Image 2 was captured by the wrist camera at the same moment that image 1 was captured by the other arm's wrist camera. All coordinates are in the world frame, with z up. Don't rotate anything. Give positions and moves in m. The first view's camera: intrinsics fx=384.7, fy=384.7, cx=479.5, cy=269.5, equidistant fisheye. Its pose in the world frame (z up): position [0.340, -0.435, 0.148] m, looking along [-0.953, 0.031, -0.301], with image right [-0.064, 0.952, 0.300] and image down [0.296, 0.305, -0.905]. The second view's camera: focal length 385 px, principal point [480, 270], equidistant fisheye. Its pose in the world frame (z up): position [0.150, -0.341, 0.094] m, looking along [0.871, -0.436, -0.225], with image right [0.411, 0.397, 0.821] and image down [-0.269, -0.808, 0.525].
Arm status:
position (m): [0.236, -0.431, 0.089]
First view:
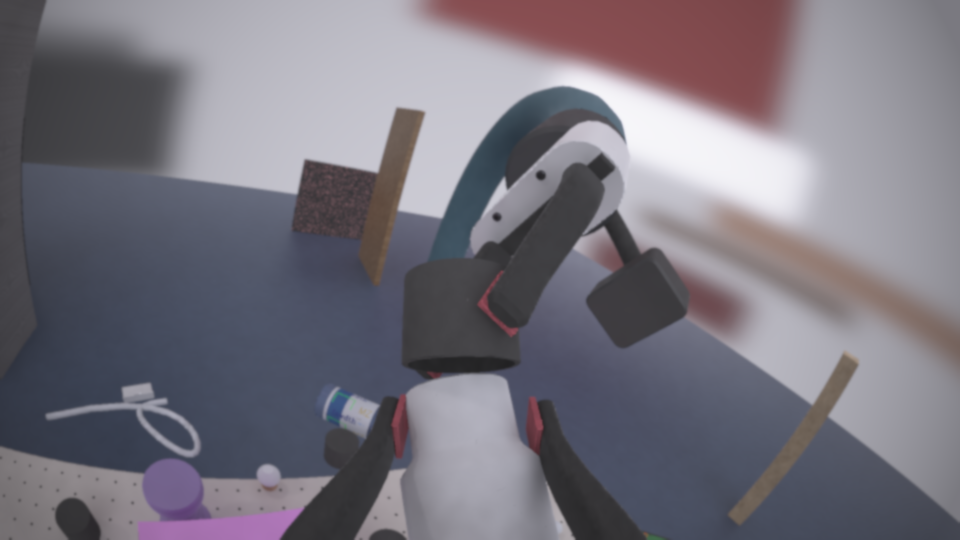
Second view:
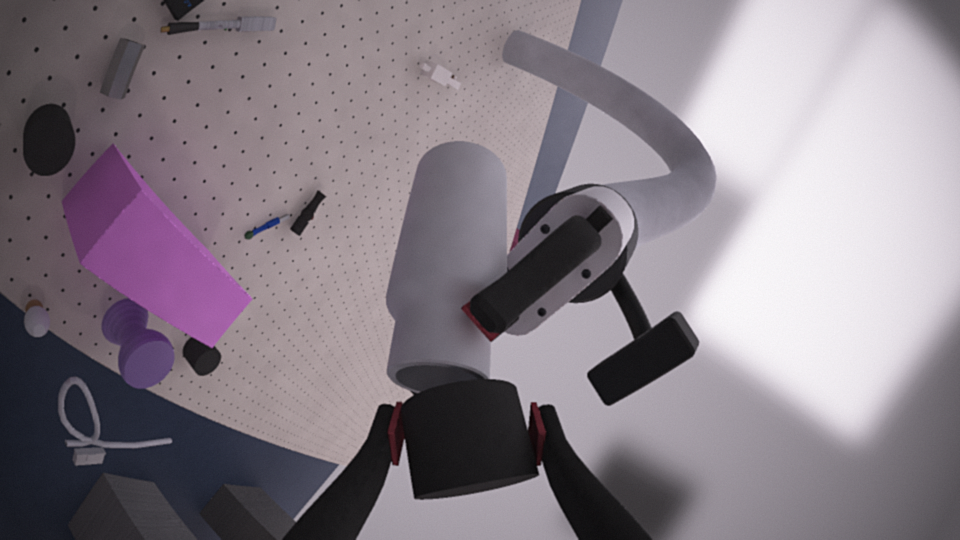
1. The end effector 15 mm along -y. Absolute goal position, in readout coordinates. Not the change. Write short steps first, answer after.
Now at [0.236, -0.431, 0.089]
Move by [0.000, -0.015, 0.000]
x: 0.236 + 0.000 = 0.236
y: -0.431 - 0.015 = -0.446
z: 0.089 + 0.000 = 0.089
Final answer: [0.236, -0.446, 0.089]
